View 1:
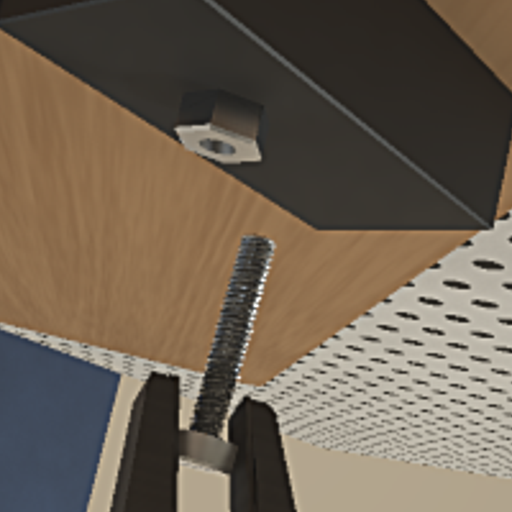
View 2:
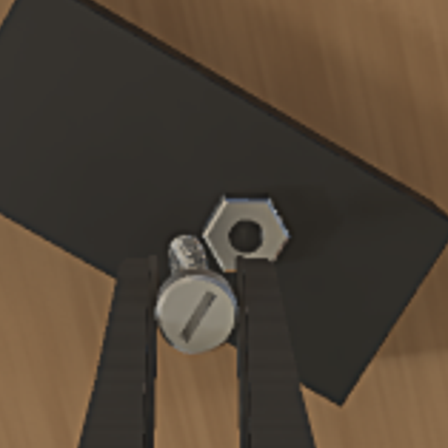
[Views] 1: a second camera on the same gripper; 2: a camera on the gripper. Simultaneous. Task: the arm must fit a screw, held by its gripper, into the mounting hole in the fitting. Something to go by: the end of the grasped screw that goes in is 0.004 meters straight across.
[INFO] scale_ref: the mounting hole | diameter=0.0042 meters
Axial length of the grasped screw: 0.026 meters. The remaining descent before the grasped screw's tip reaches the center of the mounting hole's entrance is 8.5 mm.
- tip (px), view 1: (259, 240)
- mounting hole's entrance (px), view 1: (217, 146)
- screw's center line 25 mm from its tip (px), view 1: (196, 460)
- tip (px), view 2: (186, 251)
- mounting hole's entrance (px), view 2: (246, 236)
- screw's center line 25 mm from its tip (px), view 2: (197, 314)
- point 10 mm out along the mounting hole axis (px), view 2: (249, 254)
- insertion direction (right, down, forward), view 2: [0.00, -0.19, 0.98]
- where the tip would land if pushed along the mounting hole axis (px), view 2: (186, 236)
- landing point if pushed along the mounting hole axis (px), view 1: (276, 167)
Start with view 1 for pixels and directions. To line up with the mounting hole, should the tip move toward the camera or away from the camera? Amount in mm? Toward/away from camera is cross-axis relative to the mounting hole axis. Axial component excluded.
toward, 2.1 mm
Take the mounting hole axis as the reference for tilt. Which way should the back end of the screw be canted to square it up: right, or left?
It should be canted right.
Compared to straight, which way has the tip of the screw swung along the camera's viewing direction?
Away from the camera
